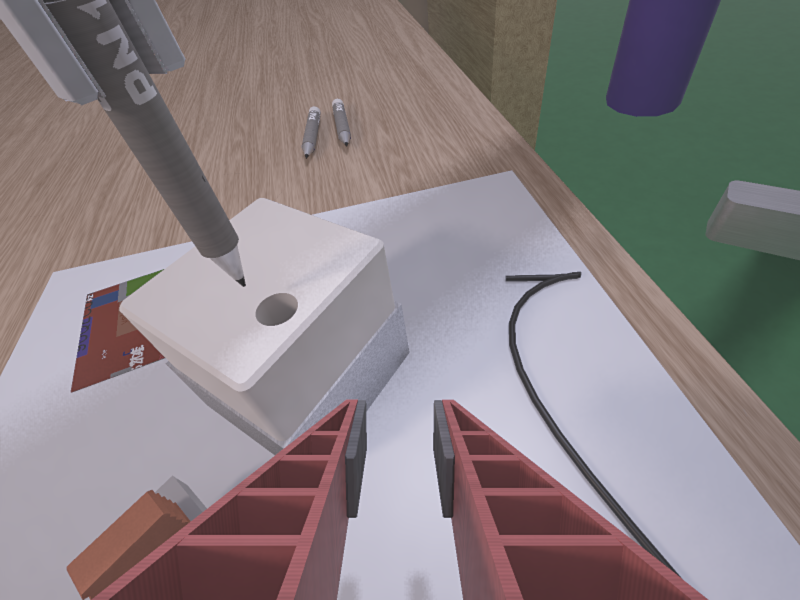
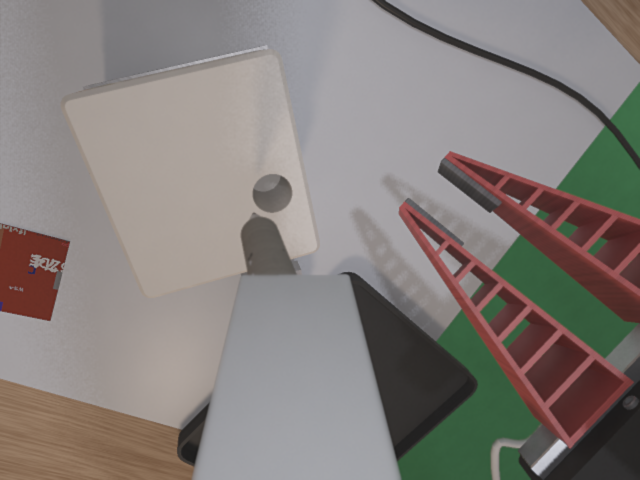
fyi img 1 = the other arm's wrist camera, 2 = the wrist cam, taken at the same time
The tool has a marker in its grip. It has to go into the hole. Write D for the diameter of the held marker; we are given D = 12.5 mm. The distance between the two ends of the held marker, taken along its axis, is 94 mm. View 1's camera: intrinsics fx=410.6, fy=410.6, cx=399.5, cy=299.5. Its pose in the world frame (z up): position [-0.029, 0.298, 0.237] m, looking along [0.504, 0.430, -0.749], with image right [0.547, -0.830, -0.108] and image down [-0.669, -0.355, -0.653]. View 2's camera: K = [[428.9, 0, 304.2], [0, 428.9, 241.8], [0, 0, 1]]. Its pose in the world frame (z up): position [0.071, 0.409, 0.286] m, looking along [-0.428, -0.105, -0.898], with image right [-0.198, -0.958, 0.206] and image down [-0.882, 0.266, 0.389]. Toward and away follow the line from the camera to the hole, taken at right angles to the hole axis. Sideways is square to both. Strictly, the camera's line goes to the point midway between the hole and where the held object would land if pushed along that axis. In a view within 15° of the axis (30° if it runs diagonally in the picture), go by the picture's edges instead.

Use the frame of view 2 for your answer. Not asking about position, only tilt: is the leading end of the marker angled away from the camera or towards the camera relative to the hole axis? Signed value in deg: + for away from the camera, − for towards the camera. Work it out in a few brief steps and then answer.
If it were straight, the marker would be seen about 20° from end-on
It's seen about 21° from end-on
Its back end leans 21 - 20 = 1° away from the camera, so its leading end points towards the camera
Answer: -1
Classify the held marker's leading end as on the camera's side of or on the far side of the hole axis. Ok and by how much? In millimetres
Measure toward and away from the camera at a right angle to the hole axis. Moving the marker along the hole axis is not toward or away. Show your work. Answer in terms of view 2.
View 2: leading end at (253, 214), hole at (272, 193)
View 1: leading end at (244, 285), hole at (276, 308)
Let g be the gap along the axis, d the offset away from view 2's camera, and s the offset to the right in view 2
s ≈ -9.4 mm
In view 2 it looks 3.7 mm out along the axis: 0.32 g + 0.94 d + 0.08 s = 3.7
In view 1 it looks 12.3 mm out along the axis: 0.71 g - 0.37 d - 0.59 s = 12.3
Solving: g = 10.2 mm, d = 1.3 mm
Answer: Far side, 1.3 mm
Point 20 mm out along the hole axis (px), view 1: (256, 270)
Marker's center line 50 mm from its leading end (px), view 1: (166, 156)
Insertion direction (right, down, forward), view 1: [0.11, 0.65, 0.75]
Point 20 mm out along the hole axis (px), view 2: (280, 210)
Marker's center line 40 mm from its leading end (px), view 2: (268, 262)
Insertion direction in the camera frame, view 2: [-0.21, -0.39, 0.90]
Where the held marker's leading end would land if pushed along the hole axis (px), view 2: (251, 205)
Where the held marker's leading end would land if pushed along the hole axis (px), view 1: (254, 304)
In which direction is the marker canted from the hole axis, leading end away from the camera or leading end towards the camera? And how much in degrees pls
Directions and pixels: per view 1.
0°
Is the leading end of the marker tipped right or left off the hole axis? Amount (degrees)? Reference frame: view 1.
Right, 1°
